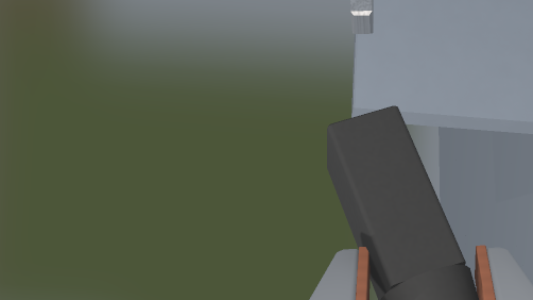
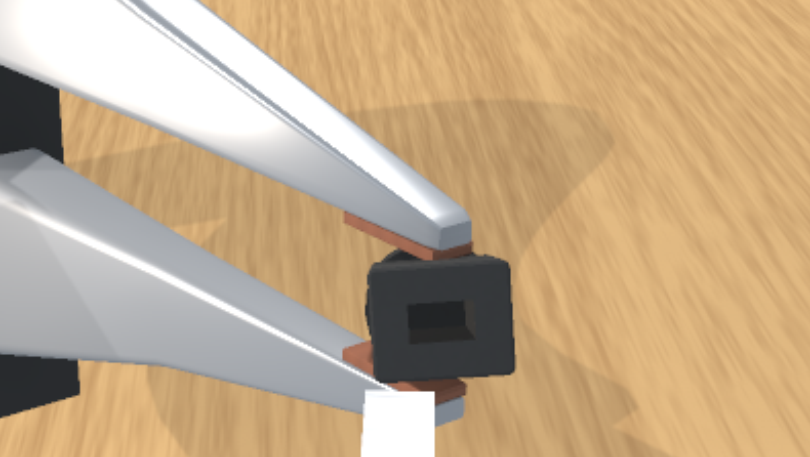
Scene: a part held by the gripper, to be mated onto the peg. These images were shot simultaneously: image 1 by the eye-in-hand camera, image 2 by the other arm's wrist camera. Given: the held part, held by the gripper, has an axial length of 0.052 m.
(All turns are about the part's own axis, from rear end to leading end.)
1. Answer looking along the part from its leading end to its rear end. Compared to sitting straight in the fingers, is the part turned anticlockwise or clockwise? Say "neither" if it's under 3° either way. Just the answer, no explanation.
Anticlockwise
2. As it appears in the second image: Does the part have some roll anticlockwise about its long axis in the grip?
Yes
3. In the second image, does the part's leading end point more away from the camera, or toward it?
Toward
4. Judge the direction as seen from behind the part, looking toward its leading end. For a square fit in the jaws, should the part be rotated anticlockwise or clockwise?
Anticlockwise
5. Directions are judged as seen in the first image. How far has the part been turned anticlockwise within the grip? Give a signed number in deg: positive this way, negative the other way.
-5
